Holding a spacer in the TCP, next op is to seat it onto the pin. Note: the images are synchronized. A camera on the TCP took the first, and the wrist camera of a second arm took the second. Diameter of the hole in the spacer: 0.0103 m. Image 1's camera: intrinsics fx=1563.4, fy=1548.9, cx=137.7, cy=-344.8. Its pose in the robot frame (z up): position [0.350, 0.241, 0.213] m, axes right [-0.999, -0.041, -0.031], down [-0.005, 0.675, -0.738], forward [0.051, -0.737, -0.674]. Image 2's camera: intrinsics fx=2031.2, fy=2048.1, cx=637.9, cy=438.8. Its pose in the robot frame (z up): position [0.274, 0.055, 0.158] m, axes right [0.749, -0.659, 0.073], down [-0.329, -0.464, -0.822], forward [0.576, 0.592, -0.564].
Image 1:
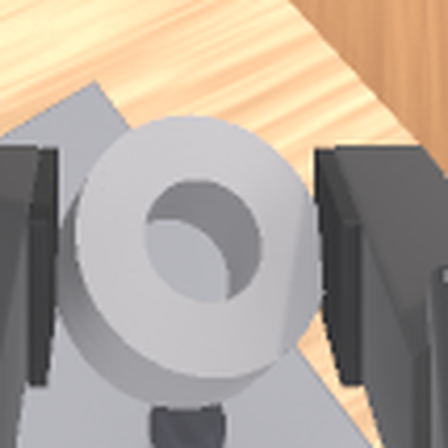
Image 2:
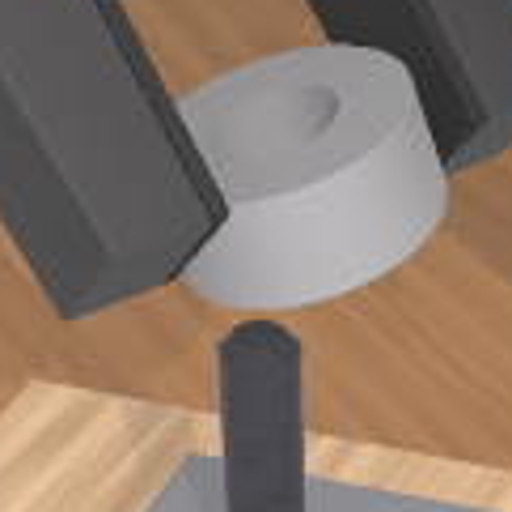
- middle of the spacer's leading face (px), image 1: (173, 277)
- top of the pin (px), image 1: (187, 419)
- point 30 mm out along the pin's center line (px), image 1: (183, 265)
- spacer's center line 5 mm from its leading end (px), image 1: (187, 258)
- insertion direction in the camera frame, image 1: [0.03, 0.74, 0.67]
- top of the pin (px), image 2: (259, 334)
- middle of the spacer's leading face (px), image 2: (315, 227)
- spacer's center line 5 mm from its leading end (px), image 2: (295, 174)
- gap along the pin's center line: 13.2 mm
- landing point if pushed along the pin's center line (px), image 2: (318, 366)
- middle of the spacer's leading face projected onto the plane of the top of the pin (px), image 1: (175, 341)
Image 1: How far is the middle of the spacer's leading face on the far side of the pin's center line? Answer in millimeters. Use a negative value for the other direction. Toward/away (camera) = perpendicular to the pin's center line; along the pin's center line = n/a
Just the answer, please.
7.2
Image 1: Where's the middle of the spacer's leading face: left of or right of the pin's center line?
left
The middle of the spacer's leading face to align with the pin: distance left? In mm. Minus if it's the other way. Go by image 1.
-0.9
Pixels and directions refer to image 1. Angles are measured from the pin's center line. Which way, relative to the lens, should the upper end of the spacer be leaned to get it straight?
Away from the lens
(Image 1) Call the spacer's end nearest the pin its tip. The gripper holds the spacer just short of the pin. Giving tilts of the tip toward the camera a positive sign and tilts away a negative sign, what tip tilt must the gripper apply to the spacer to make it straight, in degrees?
+8°
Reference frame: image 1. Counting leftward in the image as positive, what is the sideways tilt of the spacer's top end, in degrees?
-16°
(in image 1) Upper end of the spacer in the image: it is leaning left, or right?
right
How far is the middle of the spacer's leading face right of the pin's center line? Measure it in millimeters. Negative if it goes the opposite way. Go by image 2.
4.9
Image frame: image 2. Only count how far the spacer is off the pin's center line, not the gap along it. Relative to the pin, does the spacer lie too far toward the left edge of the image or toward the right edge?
It lies too far toward the right edge.
